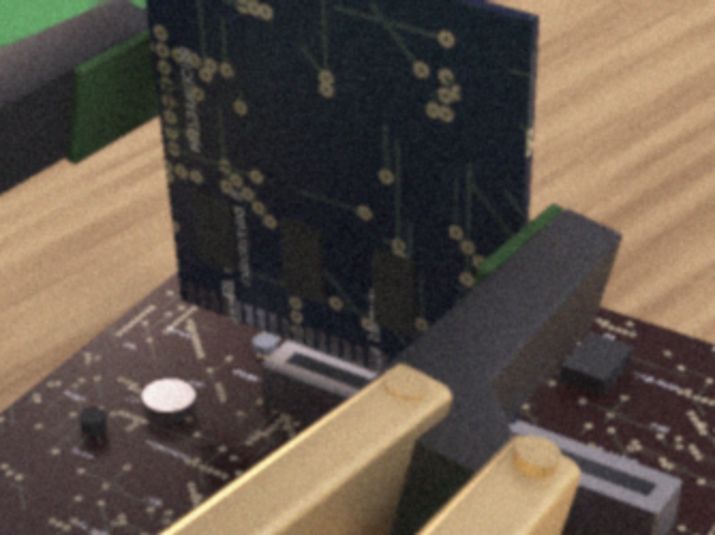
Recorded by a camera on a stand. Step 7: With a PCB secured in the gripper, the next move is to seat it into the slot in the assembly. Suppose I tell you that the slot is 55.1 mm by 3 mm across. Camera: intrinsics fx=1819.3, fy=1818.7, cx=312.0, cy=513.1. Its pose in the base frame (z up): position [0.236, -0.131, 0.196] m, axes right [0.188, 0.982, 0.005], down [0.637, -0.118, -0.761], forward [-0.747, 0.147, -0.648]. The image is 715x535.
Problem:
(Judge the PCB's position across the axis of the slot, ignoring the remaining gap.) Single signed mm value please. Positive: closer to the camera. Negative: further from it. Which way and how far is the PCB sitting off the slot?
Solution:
-9.7
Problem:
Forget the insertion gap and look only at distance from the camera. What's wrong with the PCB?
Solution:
Too far from the camera.
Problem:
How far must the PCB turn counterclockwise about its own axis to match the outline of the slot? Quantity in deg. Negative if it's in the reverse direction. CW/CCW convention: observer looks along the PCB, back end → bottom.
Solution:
1
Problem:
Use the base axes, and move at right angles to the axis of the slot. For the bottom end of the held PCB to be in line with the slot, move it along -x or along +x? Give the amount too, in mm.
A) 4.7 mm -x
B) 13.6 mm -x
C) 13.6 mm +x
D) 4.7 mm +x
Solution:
C
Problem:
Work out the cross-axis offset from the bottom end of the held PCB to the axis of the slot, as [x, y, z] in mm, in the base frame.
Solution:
[13.6, 13.7, 0.0]
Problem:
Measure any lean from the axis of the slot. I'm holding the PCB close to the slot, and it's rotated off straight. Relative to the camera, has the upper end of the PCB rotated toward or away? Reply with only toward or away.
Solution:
toward
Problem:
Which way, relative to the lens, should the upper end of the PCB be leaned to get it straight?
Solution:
Away from the lens
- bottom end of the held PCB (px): (343, 358)
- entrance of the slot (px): (463, 420)
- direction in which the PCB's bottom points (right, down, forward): [0.04, 0.70, 0.71]
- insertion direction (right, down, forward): [-0.01, 0.76, 0.65]
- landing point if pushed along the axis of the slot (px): (343, 372)
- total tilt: 6°
